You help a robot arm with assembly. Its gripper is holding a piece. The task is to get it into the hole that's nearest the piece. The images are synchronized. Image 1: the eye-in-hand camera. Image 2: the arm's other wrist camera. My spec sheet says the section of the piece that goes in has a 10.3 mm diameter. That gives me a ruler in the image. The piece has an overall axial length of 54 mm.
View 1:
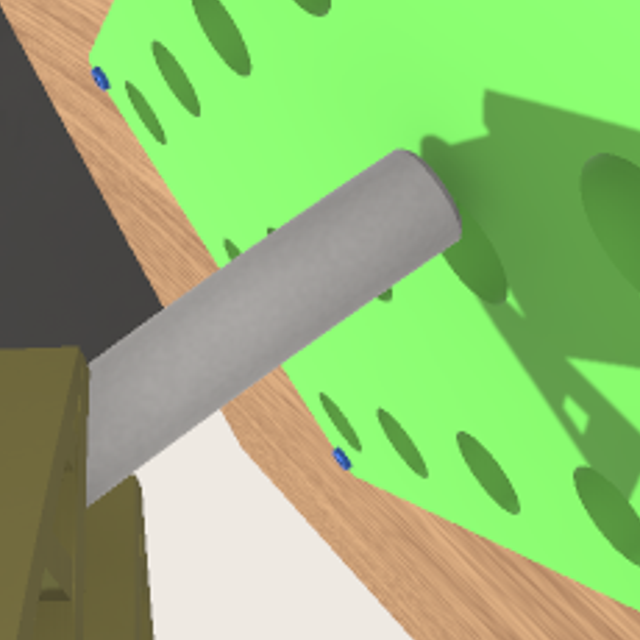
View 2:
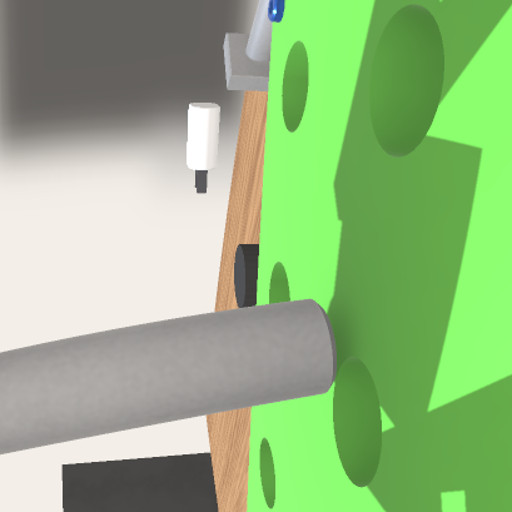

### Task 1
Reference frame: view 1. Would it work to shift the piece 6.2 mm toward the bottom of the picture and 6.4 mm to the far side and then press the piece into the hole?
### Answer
Not yet. Tilt the piece's tail end 6° to the near side, pivoting on its tip. Then make that move, and guide it straight in.

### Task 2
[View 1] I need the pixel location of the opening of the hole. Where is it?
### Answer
(464, 247)

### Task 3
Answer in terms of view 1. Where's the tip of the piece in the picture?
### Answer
(432, 190)

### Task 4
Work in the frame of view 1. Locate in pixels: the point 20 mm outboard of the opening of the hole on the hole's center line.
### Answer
(297, 357)

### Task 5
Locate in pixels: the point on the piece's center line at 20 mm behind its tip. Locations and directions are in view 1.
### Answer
(254, 313)

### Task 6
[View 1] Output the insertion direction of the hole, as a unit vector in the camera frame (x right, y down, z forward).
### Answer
[0.80, -0.58, 0.16]

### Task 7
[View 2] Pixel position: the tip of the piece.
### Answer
(321, 345)

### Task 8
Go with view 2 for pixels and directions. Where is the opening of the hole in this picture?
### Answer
(354, 422)

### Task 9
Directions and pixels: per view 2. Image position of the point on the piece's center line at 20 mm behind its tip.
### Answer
(134, 376)

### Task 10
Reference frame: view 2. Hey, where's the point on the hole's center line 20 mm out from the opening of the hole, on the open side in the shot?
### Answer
(156, 437)

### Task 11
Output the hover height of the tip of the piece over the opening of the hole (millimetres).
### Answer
1.9 mm

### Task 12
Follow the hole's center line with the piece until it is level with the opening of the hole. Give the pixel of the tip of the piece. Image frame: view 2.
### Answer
(338, 344)

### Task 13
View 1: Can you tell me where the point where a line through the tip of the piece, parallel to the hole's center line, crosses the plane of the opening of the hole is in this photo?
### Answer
(449, 180)

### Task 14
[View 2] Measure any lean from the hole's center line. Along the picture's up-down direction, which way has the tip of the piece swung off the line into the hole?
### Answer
Upward

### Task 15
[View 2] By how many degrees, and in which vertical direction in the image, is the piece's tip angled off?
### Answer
6° up
